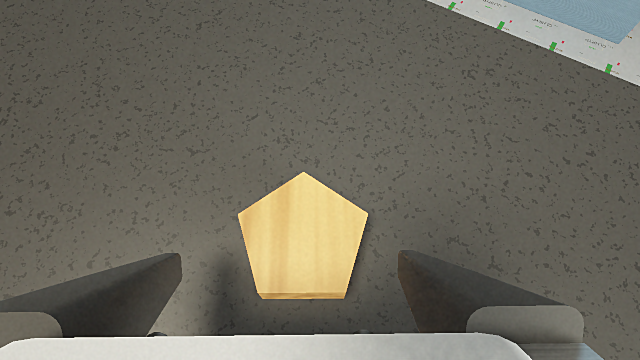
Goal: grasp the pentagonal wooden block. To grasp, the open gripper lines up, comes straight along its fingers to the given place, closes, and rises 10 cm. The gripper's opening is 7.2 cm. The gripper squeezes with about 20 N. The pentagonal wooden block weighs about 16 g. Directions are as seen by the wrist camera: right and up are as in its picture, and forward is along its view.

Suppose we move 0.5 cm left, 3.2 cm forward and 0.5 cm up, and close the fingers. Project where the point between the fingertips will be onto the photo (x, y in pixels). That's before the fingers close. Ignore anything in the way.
(282, 237)

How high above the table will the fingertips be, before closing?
0.9 cm

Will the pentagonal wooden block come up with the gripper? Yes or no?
Yes

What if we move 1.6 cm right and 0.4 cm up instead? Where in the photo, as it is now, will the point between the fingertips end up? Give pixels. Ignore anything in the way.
(337, 253)

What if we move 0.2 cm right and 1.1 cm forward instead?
(297, 258)

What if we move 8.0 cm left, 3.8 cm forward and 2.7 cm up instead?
(111, 183)
